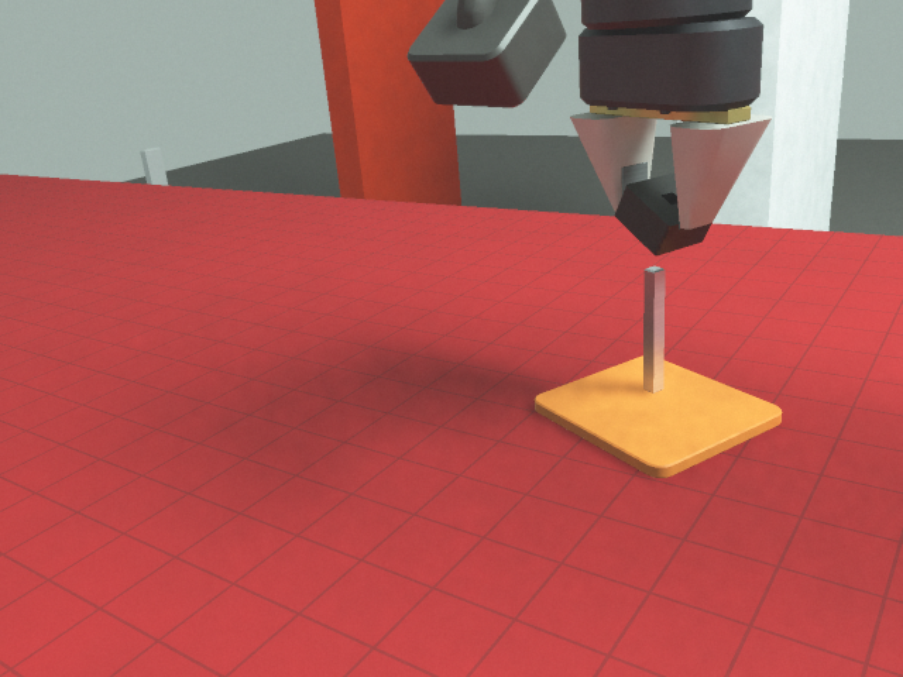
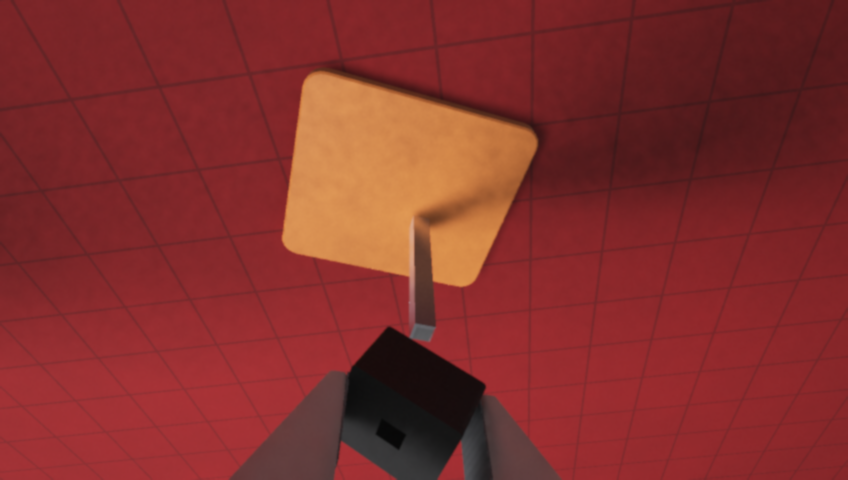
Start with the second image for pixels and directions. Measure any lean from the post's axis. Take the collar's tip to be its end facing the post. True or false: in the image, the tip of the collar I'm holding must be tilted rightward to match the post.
False
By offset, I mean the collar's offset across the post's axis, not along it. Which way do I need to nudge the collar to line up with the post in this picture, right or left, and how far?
Right, 1 mm
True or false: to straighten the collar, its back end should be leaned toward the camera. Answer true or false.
false
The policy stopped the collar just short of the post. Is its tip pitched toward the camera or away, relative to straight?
Its tip is pitched away from the camera.
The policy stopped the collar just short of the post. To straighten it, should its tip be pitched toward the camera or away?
Its tip should be pitched toward the camera.
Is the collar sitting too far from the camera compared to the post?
Yes
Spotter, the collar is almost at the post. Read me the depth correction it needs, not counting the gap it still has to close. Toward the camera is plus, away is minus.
+1 mm
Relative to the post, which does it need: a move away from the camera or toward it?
toward
